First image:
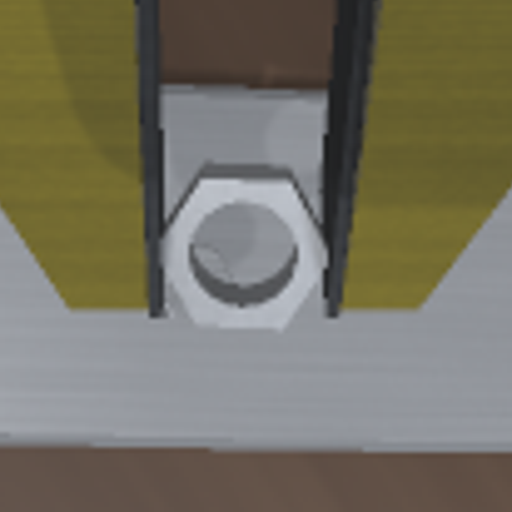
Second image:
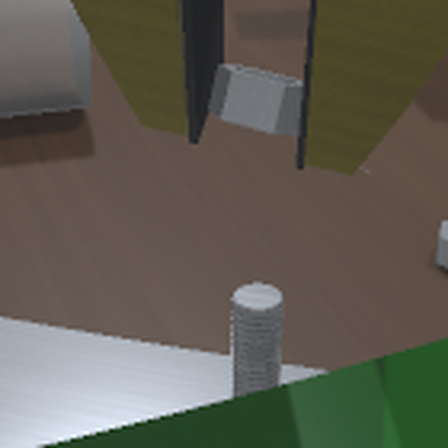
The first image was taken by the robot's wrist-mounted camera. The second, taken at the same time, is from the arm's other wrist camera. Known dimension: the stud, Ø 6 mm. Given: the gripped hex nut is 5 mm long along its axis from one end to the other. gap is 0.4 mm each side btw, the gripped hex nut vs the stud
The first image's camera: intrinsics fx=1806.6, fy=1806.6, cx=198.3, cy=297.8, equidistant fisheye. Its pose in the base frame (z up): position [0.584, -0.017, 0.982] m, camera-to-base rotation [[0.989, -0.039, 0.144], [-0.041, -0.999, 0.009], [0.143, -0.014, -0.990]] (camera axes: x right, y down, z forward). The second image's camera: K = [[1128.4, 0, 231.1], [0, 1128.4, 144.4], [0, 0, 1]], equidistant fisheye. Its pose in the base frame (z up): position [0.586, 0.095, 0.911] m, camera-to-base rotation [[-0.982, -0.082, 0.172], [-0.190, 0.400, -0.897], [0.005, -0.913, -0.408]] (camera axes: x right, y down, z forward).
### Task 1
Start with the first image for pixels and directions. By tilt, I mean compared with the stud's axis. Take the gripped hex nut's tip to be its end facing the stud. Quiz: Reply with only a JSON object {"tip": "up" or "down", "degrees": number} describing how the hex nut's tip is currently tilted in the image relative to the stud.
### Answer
{"tip": "up", "degrees": 17}

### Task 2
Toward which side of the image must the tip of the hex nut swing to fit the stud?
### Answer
Left

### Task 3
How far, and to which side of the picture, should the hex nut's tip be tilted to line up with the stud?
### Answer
9° to the left

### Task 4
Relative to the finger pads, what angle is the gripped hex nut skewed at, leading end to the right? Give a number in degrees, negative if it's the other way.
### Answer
1

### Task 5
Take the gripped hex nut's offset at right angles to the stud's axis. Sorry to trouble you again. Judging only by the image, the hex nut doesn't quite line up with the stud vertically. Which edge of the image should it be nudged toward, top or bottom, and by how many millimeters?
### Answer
Bottom, 2.4 mm
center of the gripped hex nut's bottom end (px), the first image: [243, 234]
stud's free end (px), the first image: [194, 280]
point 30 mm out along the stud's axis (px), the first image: [263, 268]
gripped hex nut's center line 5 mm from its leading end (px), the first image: [243, 254]
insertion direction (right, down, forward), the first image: [-0.14, 0.01, 0.99]
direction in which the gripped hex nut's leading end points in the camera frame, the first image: [0.03, -0.28, 0.96]
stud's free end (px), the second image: [257, 295]
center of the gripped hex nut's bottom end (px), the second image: [255, 123]
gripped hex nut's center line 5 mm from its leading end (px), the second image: [267, 76]
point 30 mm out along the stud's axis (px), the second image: [262, 47]
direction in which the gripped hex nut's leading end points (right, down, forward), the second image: [-0.23, 0.96, 0.15]
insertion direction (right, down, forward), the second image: [-0.01, 0.91, 0.41]
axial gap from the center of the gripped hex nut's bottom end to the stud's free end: 22.5 mm
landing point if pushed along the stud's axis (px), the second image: [253, 306]
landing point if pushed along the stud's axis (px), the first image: [195, 248]

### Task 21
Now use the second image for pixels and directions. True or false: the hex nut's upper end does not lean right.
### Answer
false

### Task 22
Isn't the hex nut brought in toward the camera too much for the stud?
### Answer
Yes

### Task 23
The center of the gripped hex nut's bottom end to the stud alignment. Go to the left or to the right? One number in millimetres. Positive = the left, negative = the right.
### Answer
-0.5
